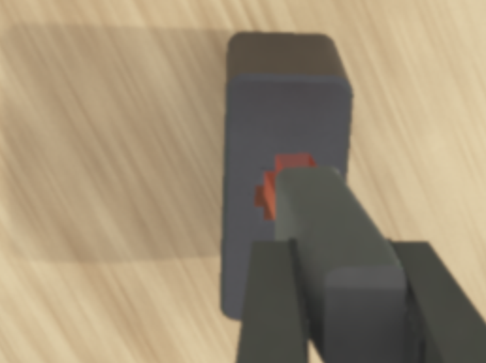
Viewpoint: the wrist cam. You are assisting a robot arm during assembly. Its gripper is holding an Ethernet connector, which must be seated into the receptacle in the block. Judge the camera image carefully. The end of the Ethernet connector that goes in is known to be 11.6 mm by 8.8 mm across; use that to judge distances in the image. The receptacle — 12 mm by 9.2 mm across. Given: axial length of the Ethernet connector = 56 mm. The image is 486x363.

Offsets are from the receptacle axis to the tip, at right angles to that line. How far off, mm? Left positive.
-3 mm
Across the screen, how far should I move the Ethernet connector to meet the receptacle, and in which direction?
3 mm to the left
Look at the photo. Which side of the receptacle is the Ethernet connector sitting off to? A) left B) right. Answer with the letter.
B
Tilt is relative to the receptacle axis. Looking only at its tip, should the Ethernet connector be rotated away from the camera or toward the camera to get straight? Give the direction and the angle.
Toward the camera, 6.4°
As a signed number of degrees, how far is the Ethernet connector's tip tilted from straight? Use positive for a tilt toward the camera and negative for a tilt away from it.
-6.4°
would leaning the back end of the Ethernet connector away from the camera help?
yes
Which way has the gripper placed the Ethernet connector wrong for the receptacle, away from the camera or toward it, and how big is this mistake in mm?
Toward the camera, 16 mm.
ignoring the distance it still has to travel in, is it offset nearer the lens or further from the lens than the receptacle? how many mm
nearer the lens, 16 mm
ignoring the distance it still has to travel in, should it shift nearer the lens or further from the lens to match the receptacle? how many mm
further from the lens, 16 mm
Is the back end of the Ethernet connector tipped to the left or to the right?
right
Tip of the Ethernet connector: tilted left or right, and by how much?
Left by 7.0°
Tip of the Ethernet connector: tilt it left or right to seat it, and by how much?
Right by 7.0°
